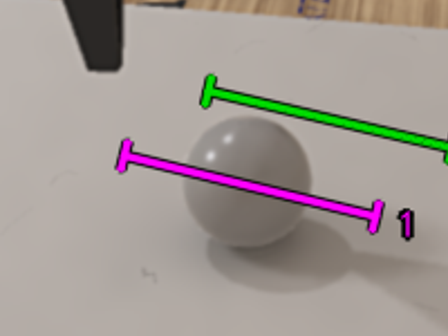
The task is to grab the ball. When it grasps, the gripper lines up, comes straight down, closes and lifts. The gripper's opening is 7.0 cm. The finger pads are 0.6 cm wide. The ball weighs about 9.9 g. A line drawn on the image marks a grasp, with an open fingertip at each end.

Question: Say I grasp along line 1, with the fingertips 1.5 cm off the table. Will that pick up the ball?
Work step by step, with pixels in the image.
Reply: Open fingertips: [124, 155] and [375, 216]
Way in: clear.
The fingers overlap it by 1.7 cm from their tips.
Width at the pads: 3.1 cm
Once gripped, the pads press on it head-on.
Weight: about 9.9 g
Center of mass: [246, 181], 0.1 cm horizontally from the middle of where it's gripped
The pads can hold that.
Answer: Yes
